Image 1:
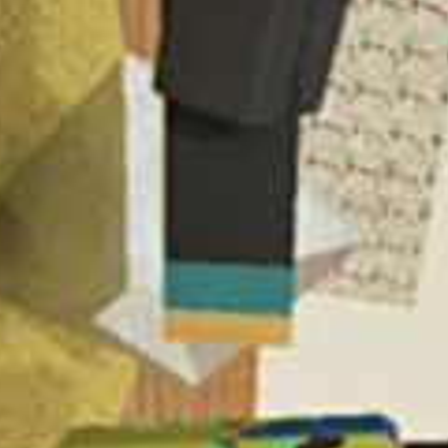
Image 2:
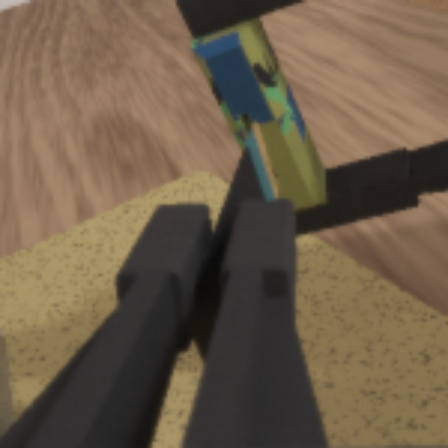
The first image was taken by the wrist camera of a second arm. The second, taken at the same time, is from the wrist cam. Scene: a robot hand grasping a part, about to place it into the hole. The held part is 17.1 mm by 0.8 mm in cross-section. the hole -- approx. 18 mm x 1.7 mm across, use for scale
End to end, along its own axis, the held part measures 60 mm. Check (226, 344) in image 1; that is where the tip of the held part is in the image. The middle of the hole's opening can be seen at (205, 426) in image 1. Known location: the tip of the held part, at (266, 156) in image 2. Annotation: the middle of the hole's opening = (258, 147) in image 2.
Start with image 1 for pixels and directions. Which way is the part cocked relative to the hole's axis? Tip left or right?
left
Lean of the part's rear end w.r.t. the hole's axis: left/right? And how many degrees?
right, 6 degrees
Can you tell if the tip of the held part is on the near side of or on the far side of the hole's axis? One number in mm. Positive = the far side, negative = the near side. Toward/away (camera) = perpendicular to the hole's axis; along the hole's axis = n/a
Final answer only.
-5
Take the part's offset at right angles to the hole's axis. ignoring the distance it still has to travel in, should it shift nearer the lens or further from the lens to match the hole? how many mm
further from the lens, 5 mm
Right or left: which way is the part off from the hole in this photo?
It's off to the right.
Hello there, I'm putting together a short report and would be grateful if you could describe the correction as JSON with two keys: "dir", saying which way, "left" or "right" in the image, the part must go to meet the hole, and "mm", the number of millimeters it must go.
{"dir": "left", "mm": 4}
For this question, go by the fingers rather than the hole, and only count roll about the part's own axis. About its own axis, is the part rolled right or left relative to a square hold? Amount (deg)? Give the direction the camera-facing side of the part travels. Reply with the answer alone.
right, 12 degrees
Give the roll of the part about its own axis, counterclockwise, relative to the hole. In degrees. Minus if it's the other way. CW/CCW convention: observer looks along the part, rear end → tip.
-6
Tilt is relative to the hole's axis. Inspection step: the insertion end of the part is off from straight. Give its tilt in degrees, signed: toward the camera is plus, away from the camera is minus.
5°
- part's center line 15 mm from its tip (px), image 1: (228, 223)
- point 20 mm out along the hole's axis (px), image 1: (190, 281)
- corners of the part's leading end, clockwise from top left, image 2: (253, 121), (257, 120), (278, 190), (275, 190)
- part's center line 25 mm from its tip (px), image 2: (244, 224)
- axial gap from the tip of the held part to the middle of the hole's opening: 13 mm
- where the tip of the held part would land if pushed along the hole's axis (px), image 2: (268, 125)
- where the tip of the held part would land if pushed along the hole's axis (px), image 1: (234, 435)
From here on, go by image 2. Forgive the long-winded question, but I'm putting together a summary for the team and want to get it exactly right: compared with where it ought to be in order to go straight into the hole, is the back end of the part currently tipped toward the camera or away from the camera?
Toward
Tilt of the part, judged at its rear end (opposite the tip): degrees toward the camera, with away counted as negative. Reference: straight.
2°
